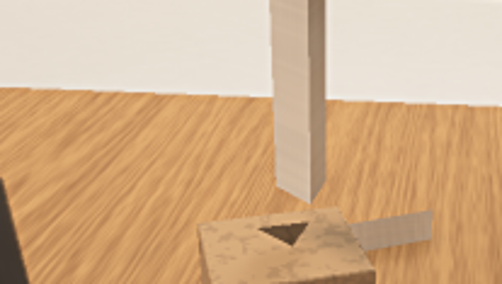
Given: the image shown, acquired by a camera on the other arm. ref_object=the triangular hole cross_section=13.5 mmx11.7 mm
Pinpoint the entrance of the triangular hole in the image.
x=286, y=231

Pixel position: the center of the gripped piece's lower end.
x=304, y=189

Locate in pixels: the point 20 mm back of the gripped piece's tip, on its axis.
x=303, y=113

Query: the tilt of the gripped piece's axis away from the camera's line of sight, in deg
61

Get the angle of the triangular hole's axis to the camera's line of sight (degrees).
63

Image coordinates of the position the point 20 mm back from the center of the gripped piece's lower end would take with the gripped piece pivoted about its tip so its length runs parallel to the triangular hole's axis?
x=302, y=110

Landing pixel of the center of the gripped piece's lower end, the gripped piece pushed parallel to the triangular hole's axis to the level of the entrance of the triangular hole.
x=305, y=228

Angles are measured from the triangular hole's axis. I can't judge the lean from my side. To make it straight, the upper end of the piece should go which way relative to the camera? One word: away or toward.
away

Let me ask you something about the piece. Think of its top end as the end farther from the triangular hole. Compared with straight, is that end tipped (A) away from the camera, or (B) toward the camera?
B
